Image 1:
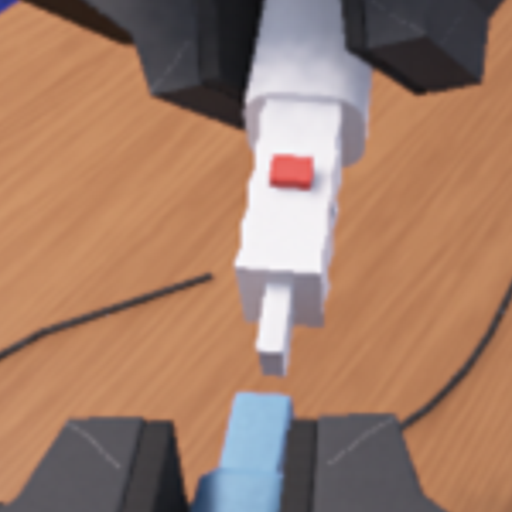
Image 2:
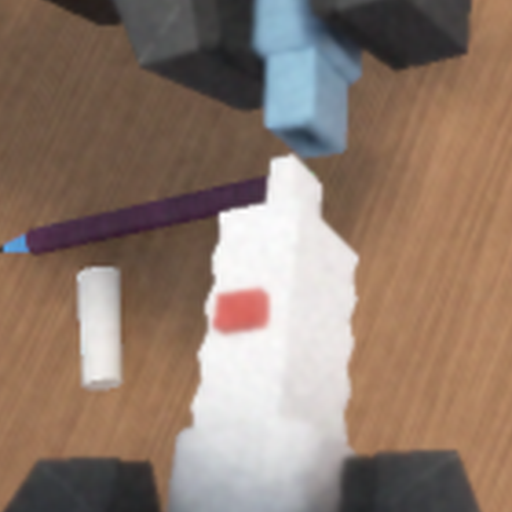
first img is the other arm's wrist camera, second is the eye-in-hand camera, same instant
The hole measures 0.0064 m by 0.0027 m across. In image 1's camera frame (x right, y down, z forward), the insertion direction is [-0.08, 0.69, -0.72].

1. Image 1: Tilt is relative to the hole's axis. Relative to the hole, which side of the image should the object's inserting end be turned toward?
Left
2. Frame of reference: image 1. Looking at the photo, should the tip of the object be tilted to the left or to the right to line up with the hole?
To the left.
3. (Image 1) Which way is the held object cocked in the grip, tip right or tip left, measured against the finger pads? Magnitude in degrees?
left, 2°
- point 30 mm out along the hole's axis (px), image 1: (316, 178)
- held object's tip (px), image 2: (297, 172)
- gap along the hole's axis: 4 mm
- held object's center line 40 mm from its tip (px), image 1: (319, 36)
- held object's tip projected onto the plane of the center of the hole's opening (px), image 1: (263, 403)
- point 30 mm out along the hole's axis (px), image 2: (297, 456)
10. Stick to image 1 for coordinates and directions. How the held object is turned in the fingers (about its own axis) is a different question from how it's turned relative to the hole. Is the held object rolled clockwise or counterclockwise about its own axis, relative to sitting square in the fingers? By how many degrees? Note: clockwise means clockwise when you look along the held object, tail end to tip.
counterclockwise, 22°
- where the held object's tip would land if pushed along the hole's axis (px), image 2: (298, 131)
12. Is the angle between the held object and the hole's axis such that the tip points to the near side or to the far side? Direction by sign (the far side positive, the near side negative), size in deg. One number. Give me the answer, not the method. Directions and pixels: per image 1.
9
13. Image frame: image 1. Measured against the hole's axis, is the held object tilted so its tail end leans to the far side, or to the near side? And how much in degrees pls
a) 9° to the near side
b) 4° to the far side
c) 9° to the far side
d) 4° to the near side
a
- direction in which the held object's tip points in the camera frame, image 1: [-0.06, 0.80, -0.60]
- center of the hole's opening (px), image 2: (306, 141)
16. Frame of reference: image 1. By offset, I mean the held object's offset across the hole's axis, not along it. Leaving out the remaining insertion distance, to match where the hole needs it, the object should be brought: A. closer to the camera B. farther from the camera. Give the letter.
B
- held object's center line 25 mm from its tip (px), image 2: (271, 431)
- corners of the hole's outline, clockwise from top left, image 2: (280, 130), (305, 127), (331, 150), (307, 154)
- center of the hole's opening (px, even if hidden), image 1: (269, 417)
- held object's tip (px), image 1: (271, 363)
